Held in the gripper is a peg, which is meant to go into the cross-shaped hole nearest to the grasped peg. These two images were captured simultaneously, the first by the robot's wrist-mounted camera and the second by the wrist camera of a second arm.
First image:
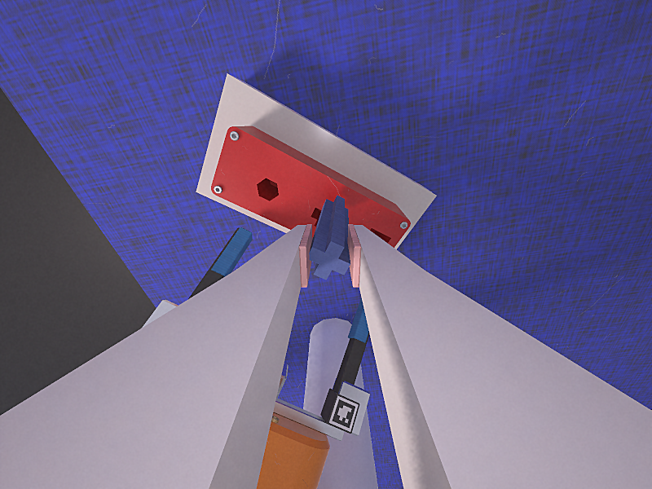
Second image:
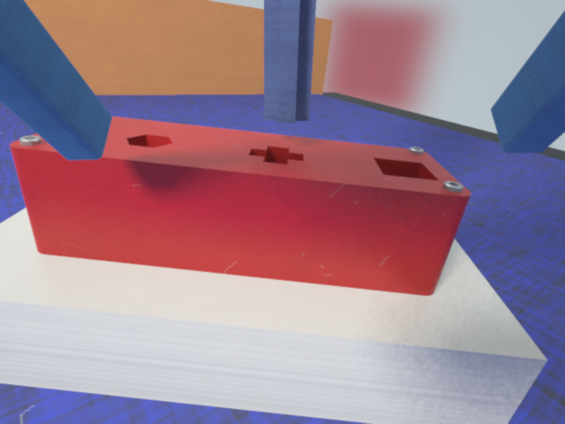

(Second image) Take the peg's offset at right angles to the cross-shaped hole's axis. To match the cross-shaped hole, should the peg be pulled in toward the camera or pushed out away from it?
Pulled in
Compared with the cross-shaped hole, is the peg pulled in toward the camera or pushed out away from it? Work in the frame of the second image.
Pushed out
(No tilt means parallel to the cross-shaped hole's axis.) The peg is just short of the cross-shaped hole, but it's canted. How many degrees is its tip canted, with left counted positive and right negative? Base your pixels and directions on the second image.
-4°
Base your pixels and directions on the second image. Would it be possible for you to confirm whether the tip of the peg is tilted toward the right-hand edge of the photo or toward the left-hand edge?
It is tilted toward the right-hand edge.
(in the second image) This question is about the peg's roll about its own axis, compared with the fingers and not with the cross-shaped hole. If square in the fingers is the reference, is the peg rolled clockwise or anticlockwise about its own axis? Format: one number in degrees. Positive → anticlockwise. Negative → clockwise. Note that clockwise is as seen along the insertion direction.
-25
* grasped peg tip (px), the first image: (335, 207)
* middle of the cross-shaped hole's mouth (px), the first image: (324, 217)
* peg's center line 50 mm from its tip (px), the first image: (332, 234)
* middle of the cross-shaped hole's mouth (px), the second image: (277, 154)
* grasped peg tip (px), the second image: (286, 119)
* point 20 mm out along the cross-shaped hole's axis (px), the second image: (282, 98)
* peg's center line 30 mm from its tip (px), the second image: (289, 32)
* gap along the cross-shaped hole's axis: 10.3 mm
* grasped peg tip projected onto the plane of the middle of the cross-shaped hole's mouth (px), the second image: (284, 144)
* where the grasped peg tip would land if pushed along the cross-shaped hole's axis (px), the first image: (335, 203)
